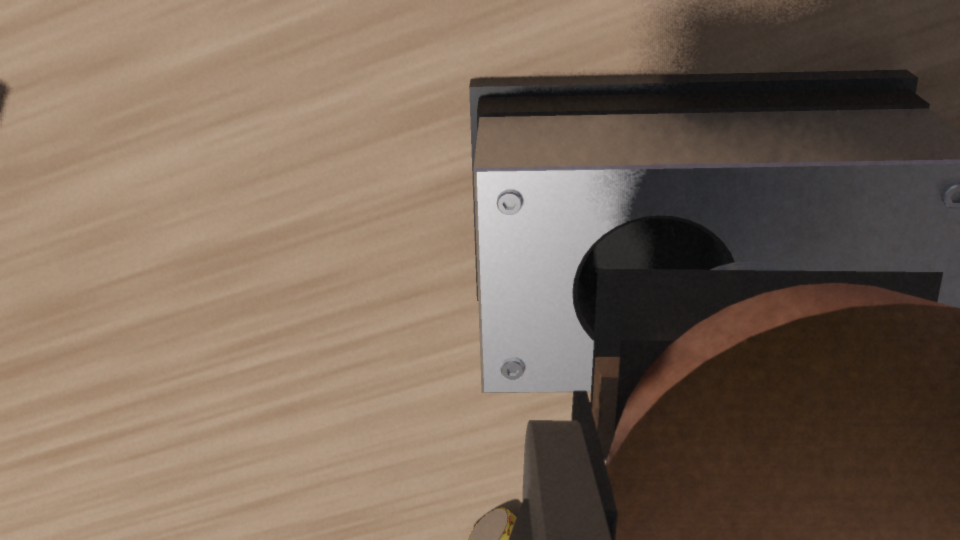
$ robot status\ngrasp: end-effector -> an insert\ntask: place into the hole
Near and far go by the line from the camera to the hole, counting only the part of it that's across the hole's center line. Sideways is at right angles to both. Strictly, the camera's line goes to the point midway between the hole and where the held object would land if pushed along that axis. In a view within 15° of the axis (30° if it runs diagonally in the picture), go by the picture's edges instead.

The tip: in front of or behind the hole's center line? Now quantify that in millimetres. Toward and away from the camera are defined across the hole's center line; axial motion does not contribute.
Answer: In front, 1.2 mm
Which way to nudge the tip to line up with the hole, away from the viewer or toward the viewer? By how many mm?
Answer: Away, 1.2 mm
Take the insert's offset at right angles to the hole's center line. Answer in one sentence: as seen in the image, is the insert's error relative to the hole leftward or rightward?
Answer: Its error is rightward.
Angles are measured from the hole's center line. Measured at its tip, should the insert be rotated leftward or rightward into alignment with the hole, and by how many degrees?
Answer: Rightward, 4°
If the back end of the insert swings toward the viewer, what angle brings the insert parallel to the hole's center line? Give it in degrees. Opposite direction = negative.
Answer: -4
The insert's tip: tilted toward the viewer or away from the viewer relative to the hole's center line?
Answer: Away
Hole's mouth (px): [655, 291]
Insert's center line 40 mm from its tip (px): [820, 473]
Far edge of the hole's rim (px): [677, 353]
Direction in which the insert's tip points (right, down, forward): [0.00, -0.36, 0.93]
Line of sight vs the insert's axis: 28°
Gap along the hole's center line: 17.5 mm
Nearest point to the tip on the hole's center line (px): [670, 346]
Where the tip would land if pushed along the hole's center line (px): [707, 267]
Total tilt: 6°
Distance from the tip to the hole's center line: 9.2 mm
